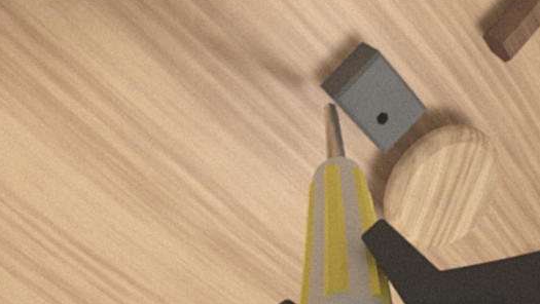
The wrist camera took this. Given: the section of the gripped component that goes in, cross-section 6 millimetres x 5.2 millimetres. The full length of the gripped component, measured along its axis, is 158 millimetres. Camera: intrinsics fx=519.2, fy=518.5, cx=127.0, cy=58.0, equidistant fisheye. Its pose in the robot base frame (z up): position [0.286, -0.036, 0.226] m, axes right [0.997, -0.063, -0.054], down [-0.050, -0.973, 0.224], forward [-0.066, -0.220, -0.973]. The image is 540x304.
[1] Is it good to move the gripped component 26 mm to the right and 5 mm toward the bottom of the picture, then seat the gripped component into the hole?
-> No. Tilt the gripped component's tail end 17.2° to the right and 4.6° toward the bottom of the picture, pivoting on its tip. Then make that move, and push it straight in.
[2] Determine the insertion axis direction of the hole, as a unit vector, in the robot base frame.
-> [0.00, 0.00, -1.00]
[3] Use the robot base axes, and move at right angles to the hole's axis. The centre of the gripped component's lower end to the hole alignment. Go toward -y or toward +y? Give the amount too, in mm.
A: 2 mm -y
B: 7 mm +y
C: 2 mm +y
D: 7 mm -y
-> D
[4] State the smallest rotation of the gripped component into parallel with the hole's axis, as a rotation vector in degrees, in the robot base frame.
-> [6, 17, 0]
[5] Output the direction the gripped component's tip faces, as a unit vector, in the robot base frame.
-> [0.29, -0.10, -0.95]
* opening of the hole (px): (382, 118)
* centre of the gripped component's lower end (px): (330, 109)
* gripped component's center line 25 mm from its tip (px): (332, 123)
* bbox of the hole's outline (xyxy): [376, 112, 388, 124]
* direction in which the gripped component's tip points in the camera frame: [0.35, -0.13, 0.93]
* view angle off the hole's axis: 31.5°
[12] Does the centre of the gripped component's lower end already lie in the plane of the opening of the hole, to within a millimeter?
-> yes
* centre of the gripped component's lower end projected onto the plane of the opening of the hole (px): (329, 108)
